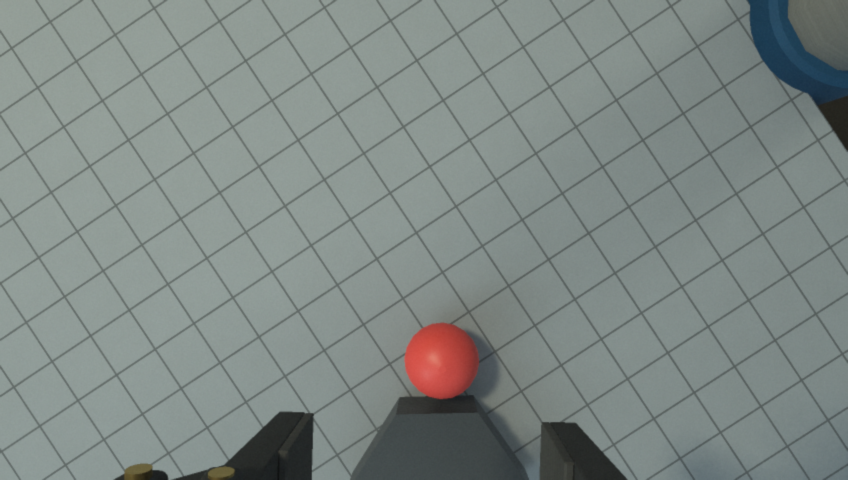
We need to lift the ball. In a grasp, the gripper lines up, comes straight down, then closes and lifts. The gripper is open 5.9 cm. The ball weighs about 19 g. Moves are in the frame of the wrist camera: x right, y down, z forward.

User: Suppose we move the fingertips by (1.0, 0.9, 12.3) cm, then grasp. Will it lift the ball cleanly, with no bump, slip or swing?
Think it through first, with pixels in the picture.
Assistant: Open fingertips: (384, 374) and (506, 378)
Their height above the table: 4.2 cm
Way in: clear.
Between the pads: nothing. They close 0.3 cm short of it.
Answer: No

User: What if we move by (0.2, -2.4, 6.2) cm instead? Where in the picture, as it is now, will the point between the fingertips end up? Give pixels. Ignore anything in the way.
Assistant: (429, 328)

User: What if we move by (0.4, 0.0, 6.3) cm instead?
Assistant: (436, 391)
